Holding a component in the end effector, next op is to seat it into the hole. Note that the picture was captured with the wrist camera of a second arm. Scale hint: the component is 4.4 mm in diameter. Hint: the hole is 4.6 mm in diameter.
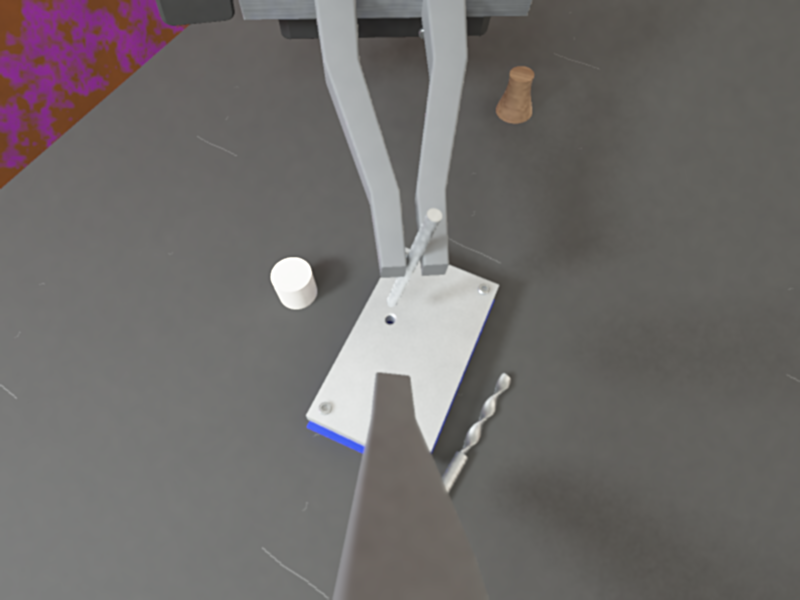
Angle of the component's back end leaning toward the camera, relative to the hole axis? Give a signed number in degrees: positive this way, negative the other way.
2
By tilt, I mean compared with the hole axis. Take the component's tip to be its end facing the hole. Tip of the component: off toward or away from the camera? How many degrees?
Away, 2°
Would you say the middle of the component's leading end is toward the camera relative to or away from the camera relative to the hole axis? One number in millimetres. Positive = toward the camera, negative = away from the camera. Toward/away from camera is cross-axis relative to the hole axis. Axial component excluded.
0
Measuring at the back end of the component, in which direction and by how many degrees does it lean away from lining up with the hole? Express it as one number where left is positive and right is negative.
-10°
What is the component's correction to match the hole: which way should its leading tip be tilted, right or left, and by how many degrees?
Right, 10 degrees
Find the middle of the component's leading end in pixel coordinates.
(391, 304)
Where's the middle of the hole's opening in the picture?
(390, 319)
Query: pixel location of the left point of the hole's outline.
(384, 319)
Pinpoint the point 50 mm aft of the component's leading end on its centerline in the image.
(421, 241)
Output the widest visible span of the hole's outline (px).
11 px
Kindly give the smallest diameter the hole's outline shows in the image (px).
10 px
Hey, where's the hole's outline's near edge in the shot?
(389, 324)
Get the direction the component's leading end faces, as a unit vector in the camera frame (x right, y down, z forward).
[-0.20, 0.39, 0.90]
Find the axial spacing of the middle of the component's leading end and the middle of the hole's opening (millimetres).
15 mm
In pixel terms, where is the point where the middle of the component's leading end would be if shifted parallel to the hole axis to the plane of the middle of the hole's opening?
(390, 319)
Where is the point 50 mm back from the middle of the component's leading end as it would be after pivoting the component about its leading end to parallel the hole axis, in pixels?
(395, 232)
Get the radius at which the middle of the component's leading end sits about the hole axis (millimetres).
0 mm
